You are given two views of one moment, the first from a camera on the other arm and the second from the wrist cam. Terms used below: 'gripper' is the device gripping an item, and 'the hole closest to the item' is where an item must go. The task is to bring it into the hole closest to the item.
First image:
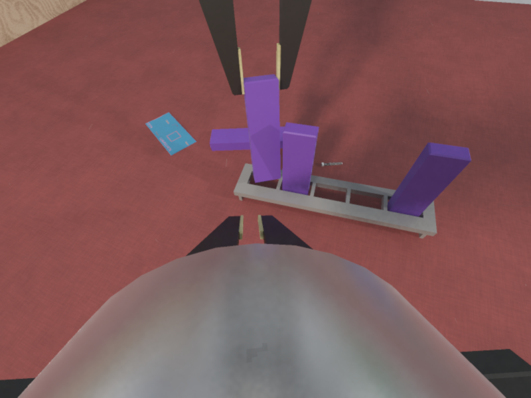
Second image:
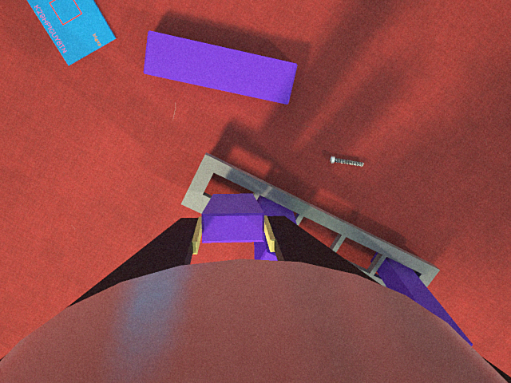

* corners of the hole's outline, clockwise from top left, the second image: (213, 172), (255, 192), (243, 214), (202, 194)
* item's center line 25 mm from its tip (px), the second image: (233, 207)

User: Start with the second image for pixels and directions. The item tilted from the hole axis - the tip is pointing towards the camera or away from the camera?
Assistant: away

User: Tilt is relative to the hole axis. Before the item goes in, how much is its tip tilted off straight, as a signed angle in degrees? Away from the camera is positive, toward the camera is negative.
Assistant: +13.8°
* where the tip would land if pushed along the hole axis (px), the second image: (233, 199)
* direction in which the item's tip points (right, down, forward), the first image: [0.06, 0.73, 0.68]
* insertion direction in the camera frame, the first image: [0.05, 0.55, 0.84]
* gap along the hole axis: 7 mm
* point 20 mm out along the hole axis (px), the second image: (227, 204)
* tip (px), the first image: (266, 177)
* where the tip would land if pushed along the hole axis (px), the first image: (267, 182)
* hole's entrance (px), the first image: (263, 179)

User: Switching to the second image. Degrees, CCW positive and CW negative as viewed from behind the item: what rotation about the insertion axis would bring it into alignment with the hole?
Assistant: -27.3°

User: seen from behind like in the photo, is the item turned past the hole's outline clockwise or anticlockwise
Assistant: anticlockwise
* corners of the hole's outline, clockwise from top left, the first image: (252, 170), (280, 176), (276, 189), (247, 183)
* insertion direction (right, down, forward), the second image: [-0.02, -0.31, 0.95]
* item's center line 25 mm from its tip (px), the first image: (265, 155)
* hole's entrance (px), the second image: (228, 193)
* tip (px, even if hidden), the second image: (233, 202)

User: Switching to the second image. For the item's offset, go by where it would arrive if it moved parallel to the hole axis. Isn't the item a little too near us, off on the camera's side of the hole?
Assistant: No

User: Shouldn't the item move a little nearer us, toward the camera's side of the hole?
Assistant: Yes

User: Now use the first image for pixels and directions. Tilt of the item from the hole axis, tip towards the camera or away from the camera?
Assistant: towards

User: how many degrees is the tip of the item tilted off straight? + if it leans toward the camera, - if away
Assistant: +13.8°
